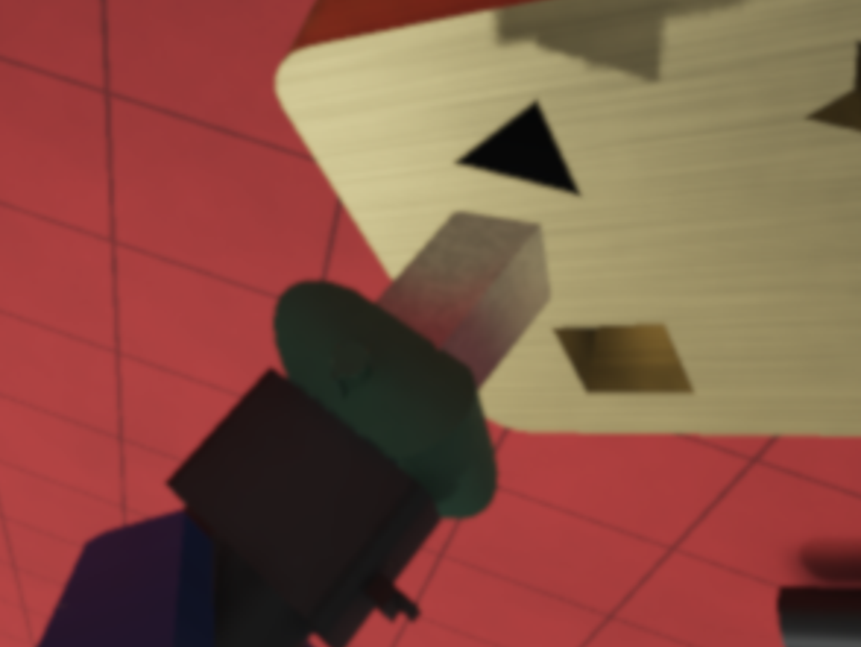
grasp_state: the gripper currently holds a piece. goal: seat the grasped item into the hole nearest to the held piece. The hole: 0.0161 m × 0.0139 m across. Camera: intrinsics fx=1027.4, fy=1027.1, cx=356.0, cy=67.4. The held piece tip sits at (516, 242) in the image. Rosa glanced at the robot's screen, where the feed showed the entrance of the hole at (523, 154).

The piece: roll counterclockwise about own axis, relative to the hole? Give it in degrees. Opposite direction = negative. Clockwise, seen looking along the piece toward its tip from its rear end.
-18

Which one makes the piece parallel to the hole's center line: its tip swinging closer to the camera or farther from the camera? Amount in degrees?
14° farther

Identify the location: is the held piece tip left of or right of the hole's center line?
right

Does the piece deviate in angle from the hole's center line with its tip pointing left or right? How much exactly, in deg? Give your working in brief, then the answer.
Tip at (516, 242)
30 mm back along its center line: (320, 479)
If it were straight, that would be at (452, 525)
The difference has a component of 143.9 px left
At about 11.79 px/mm, that's 143.9 / 11.79 = 12.2 mm
Its rear end leans asin(12.2 / 30) = 24° that way, so its tip points right
So: 24° right

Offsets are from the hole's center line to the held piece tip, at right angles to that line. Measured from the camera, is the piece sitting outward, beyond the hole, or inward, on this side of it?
Inward

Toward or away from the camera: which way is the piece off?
Toward the camera
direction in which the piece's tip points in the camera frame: [0.65, -0.64, 0.41]
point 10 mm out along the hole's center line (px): (507, 217)
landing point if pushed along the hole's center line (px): (542, 125)
